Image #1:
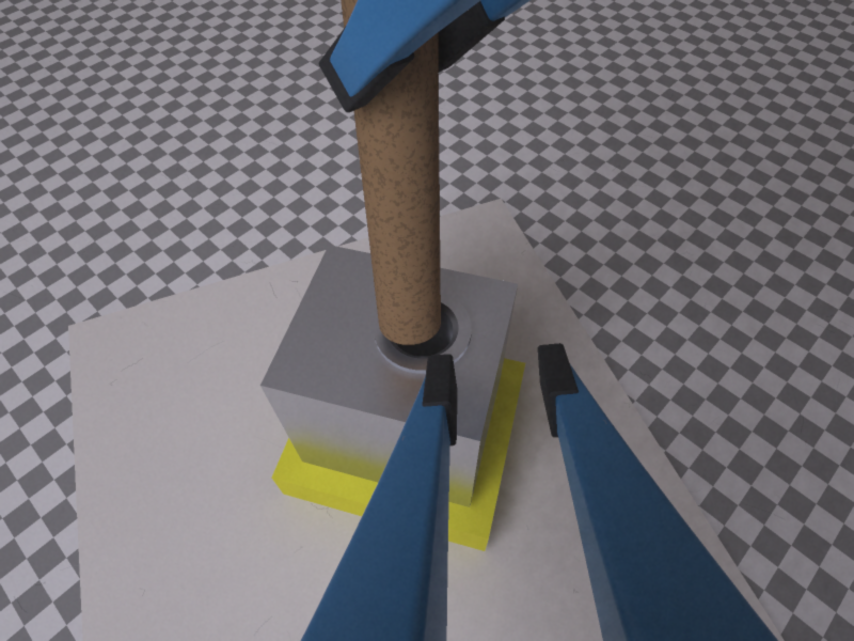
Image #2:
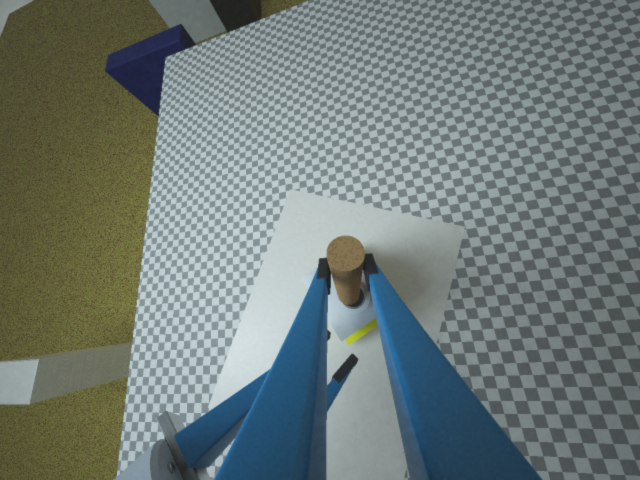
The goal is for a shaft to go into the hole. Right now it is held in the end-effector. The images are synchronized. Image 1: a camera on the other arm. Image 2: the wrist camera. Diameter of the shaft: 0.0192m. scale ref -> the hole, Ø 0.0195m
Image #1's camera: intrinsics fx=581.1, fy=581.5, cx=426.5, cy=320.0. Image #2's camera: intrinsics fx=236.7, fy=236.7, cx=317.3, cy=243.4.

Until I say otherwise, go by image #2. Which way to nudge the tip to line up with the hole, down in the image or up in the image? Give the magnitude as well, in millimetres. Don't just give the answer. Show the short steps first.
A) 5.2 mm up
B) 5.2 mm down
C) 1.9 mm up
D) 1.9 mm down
Tip at (348, 293), hole at (352, 296)
Gap along the axis ≈ 4.4 mm
Pushed straight in, it lands at (349, 293)
Its miss has a component of 2.1 px up in the image
Scale that way ≈ 1.13 px/mm
Offset = 2.1 / 1.13 = 1.9 mm
Final answer: D
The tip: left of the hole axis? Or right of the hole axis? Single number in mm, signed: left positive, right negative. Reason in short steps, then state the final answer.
Tip at (348, 293), hole at (352, 296)
Gap along the axis ≈ 4.4 mm
Pushed straight in, it lands at (349, 293)
Its miss has a component of 3.9 px left
Scale that way ≈ 1.11 px/mm
Offset = 3.9 / 1.11 = 3.5 mm
Final answer: 3.5
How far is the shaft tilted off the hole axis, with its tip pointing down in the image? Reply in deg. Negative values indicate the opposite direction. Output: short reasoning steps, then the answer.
Tip at (348, 293)
50 mm back along its center line: (347, 279)
If it were straight, that would be at (338, 290)
The difference has a component of 11.1 px up in the image
At about 1.46 px/mm, that's 11.1 / 1.46 = 7.6 mm
Its rear end leans asin(7.6 / 50) = 9° that way, so its tip points down in the image
Final answer: 9
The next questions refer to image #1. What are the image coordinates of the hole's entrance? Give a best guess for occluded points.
(422, 327)
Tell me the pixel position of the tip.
(409, 321)
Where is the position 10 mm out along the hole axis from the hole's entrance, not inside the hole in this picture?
(421, 309)
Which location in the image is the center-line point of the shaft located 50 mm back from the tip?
(400, 180)
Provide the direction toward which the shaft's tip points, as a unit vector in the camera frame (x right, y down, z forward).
[0.02, 0.71, 0.71]
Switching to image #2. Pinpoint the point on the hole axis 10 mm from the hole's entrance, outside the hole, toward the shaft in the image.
(351, 295)
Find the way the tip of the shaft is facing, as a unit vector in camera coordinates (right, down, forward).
[0.13, 0.39, 0.91]
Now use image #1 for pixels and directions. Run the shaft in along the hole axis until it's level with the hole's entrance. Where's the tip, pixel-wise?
(410, 329)
